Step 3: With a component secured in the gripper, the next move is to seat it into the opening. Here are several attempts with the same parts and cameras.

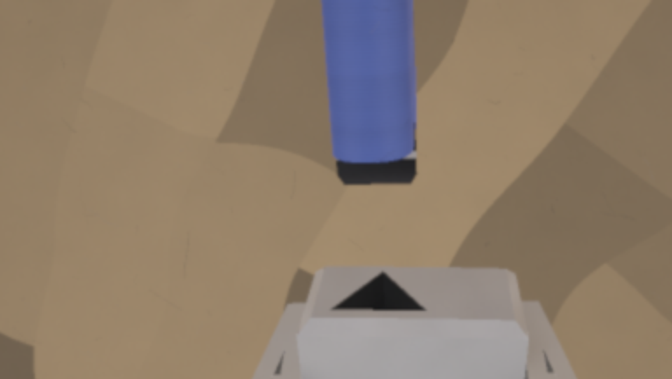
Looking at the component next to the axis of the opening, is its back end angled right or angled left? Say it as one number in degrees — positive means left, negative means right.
1
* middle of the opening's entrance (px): (379, 296)

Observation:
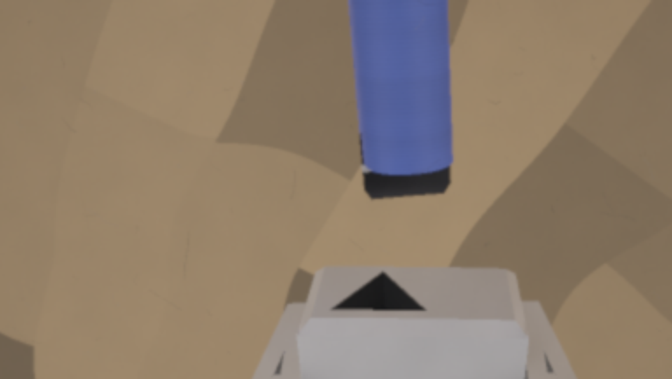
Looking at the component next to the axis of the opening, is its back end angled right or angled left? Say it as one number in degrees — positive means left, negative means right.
2
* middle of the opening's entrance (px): (379, 296)

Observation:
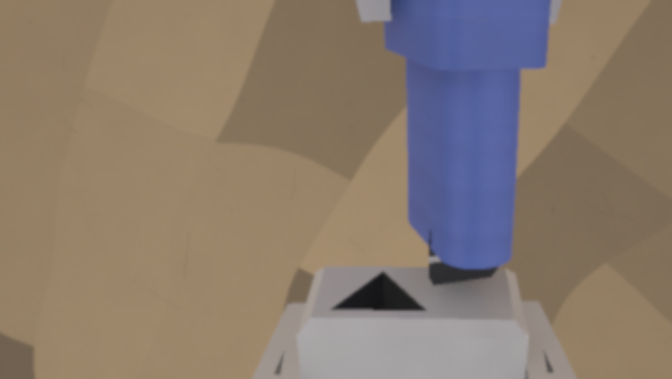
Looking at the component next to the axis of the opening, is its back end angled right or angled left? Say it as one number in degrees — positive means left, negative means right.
0
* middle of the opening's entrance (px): (379, 296)
